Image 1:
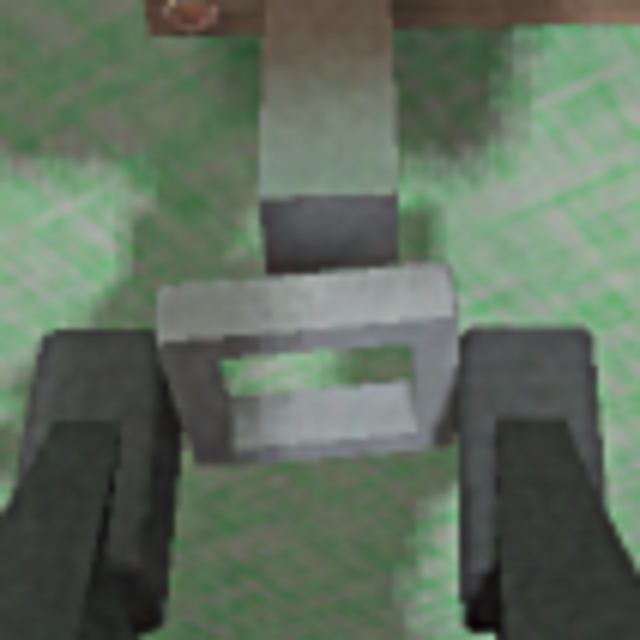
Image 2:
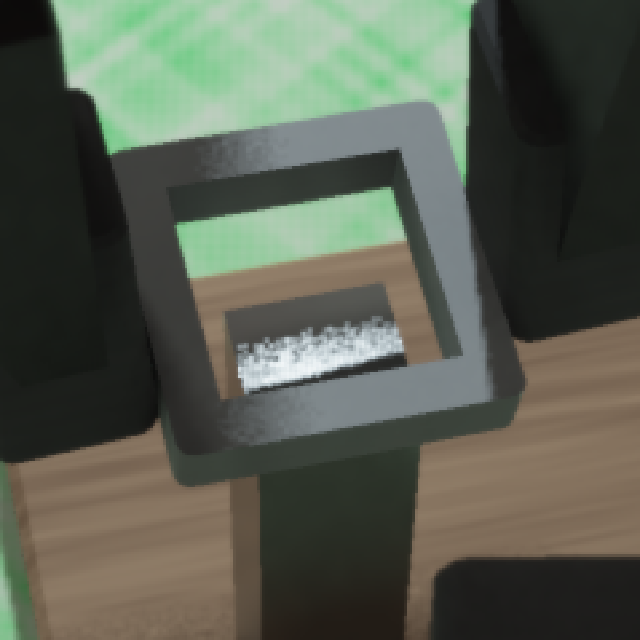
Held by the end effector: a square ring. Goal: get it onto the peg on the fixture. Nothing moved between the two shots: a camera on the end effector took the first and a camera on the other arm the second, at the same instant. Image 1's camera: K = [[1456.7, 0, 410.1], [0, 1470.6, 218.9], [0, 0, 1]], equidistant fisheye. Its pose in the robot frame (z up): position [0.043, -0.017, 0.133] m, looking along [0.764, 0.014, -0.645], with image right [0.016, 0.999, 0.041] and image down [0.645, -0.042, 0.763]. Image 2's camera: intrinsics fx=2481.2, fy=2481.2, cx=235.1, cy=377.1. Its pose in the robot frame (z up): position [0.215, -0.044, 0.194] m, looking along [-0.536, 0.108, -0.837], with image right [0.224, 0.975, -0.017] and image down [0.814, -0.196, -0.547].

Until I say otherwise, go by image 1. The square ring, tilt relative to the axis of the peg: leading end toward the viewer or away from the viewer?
Toward

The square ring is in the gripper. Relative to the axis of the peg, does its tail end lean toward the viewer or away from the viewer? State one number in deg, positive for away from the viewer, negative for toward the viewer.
6

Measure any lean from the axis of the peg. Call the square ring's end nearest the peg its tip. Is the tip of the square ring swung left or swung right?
It's swung left.

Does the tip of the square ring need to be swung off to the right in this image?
Yes.

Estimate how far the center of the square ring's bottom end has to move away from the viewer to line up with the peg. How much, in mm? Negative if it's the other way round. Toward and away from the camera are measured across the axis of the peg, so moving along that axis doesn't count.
-1.6

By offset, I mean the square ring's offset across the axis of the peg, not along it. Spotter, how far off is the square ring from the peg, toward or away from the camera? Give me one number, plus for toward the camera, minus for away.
-1.6 mm
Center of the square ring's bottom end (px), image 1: (313, 345)
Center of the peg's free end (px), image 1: (331, 240)
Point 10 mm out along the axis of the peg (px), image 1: (332, 346)
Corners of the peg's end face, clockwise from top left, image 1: (257, 197), (399, 193), (399, 281), (268, 285)
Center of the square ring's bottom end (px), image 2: (306, 307)
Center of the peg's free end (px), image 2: (322, 363)
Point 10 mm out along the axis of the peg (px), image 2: (324, 271)
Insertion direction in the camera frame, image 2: [0.02, 0.55, 0.84]
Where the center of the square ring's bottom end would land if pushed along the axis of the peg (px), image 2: (305, 386)
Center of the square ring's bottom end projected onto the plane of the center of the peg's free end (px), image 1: (313, 253)
